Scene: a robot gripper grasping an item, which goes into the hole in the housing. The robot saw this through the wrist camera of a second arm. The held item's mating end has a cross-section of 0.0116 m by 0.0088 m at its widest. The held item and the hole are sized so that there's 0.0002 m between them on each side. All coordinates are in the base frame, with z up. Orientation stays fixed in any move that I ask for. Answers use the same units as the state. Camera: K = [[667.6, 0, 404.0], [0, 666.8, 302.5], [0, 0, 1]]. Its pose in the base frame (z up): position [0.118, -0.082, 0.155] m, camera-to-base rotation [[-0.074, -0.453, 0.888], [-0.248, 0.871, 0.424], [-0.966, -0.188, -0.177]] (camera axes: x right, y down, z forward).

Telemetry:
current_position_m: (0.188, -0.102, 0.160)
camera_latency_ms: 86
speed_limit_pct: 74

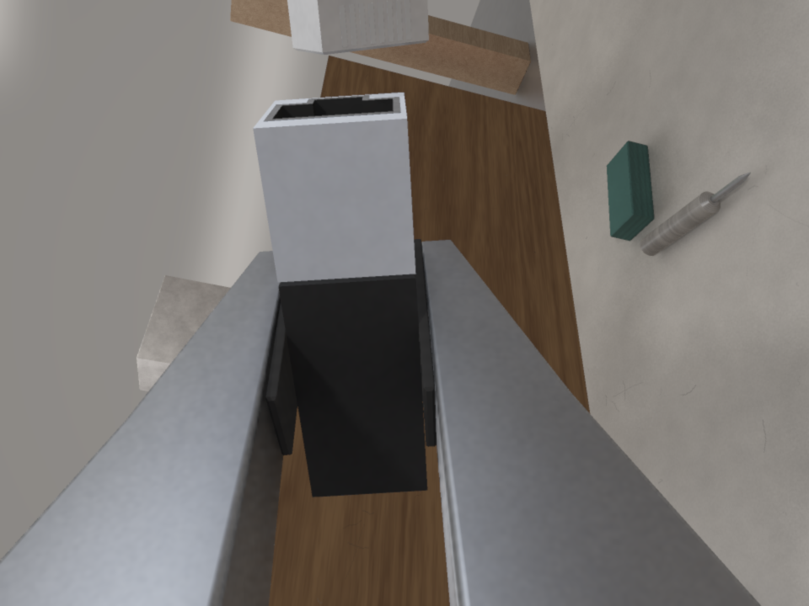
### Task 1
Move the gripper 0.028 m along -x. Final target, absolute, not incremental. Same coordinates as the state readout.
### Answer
(0.160, -0.102, 0.160)

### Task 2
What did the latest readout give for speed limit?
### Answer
74%

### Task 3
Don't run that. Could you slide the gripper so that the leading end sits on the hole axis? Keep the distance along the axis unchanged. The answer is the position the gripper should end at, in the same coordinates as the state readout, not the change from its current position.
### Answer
(0.188, -0.101, 0.163)
